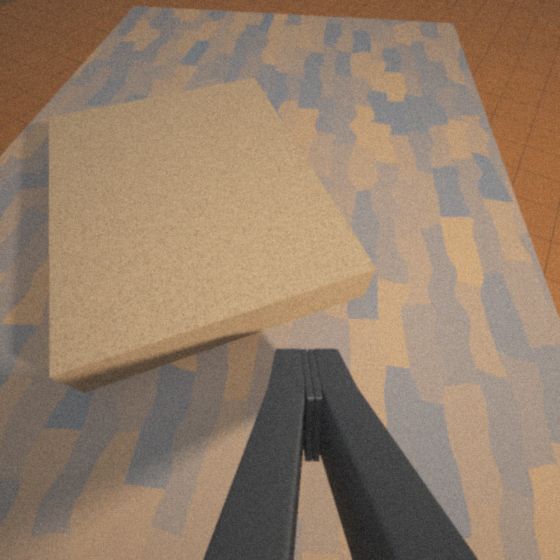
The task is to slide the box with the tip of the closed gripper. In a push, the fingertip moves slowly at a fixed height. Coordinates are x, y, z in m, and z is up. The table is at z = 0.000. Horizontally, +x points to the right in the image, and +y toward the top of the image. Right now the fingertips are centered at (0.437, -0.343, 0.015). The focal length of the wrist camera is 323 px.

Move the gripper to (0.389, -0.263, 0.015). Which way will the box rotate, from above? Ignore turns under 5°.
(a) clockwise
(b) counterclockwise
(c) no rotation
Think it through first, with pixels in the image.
The push goes from (306, 375) to (206, 218).
In the image, it goes mostly up.
The center of mass is at (190, 197). Projected to the push's height, it's at (188, 192).
The push's line passes through the center of mass.
Pushing up, through the center of mass, slides it with almost no turn.
Answer: c
